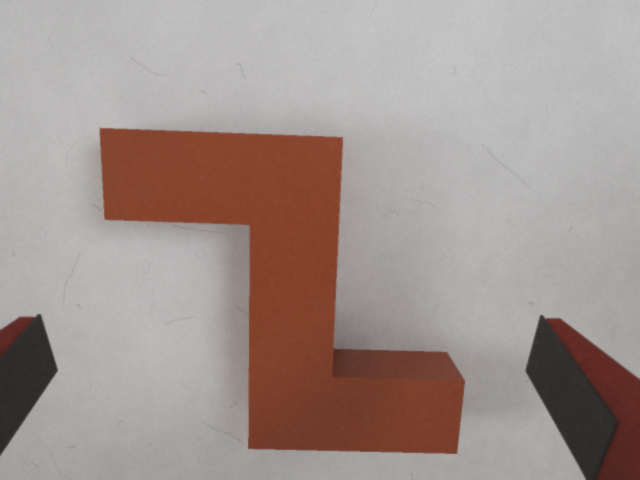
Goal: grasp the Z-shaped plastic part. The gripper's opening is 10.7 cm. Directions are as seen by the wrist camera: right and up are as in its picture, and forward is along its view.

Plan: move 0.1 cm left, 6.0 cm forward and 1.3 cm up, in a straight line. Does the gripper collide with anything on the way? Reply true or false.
false

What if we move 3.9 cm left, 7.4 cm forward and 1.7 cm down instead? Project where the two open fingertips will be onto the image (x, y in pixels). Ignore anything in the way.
(55, 347) and (341, 347)

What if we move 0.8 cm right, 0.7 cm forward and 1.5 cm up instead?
(102, 272) and (555, 273)
